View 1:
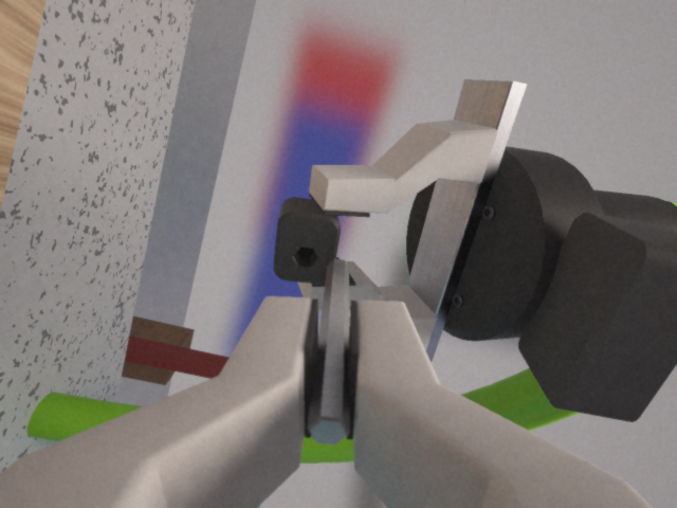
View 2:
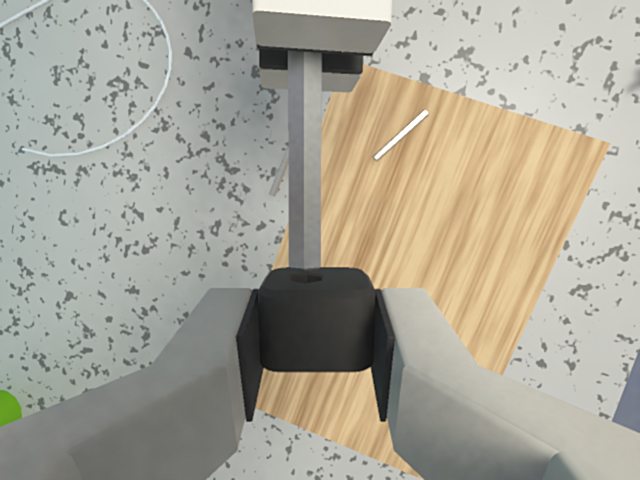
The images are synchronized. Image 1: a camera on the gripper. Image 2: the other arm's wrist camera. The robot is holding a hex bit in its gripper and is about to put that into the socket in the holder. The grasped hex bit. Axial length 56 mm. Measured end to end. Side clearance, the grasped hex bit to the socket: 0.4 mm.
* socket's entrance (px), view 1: (305, 257)
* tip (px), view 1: (338, 267)
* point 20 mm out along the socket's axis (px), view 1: (306, 292)
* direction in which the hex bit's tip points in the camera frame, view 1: [0.02, -0.40, 0.92]
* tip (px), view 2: (305, 267)
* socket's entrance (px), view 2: (306, 277)
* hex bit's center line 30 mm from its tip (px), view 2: (305, 96)
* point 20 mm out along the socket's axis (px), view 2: (305, 180)
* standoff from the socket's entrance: 4.6 mm
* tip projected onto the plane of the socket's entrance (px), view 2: (305, 292)
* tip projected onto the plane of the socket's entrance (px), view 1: (336, 260)
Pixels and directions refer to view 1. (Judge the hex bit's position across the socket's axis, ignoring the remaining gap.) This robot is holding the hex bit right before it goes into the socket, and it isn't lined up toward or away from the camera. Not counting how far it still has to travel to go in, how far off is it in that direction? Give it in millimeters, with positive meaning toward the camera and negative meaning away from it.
-1.8 mm
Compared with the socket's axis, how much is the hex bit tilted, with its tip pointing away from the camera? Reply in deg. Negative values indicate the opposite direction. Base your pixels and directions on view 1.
2
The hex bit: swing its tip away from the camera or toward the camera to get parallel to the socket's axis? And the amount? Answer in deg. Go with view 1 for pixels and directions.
toward, 2°
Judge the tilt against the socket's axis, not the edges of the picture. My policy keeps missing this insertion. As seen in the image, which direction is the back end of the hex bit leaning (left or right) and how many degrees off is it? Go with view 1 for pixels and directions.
Left, 6 degrees
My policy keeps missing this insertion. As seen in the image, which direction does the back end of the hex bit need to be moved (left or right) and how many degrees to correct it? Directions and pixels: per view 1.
Right, 6 degrees
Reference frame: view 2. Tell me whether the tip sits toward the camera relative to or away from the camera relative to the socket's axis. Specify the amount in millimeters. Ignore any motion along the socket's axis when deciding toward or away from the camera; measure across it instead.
toward, 9.5 mm
